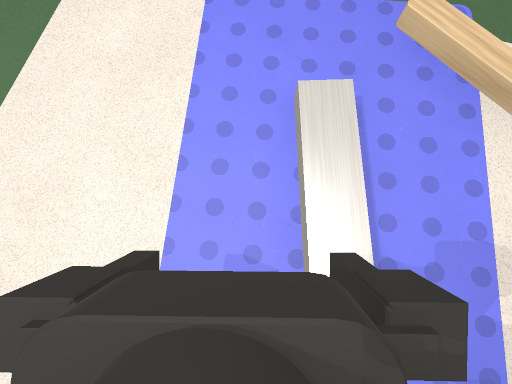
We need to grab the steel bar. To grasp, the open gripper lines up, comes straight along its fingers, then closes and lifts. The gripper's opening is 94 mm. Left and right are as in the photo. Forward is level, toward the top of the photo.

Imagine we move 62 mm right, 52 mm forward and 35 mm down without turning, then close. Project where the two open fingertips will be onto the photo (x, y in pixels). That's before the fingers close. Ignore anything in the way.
[268, 193] and [401, 193]

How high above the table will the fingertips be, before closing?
37 mm

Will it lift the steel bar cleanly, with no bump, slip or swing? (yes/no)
no

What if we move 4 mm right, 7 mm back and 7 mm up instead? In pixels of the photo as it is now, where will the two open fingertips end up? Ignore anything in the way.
[162, 282] and [341, 284]

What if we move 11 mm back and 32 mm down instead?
[175, 285] and [319, 287]
